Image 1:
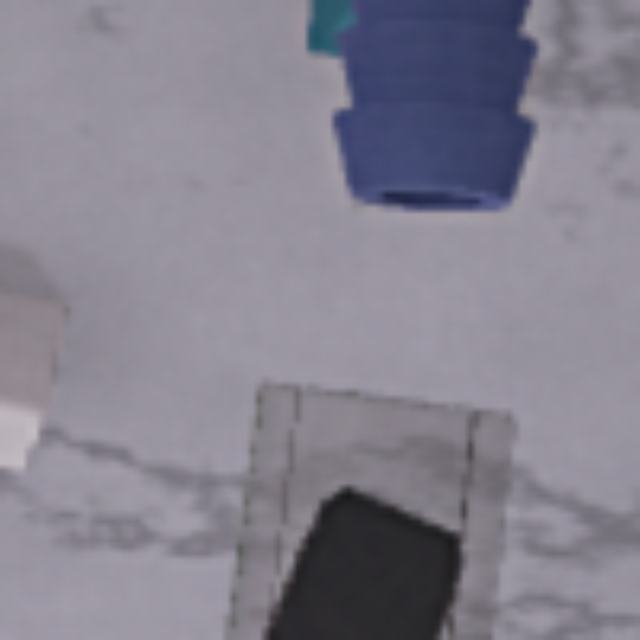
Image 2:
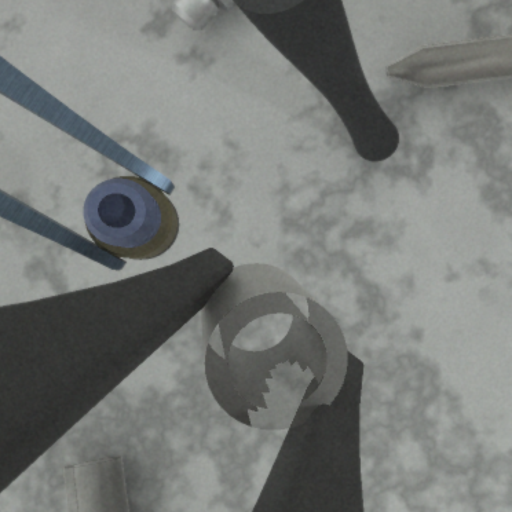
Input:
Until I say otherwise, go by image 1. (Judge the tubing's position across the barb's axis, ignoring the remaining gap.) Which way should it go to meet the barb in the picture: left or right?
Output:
Right
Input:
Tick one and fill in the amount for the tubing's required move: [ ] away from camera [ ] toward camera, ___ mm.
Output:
Toward camera, 29.4 mm
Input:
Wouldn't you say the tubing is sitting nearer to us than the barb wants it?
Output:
No
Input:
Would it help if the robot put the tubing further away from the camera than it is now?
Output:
No
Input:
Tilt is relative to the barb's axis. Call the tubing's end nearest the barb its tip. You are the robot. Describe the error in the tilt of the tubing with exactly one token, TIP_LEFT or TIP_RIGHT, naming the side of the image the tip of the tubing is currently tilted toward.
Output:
TIP_RIGHT
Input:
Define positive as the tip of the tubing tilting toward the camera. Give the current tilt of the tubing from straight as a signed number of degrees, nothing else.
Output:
4.7
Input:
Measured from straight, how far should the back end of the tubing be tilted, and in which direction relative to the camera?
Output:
4.7°, toward the camera
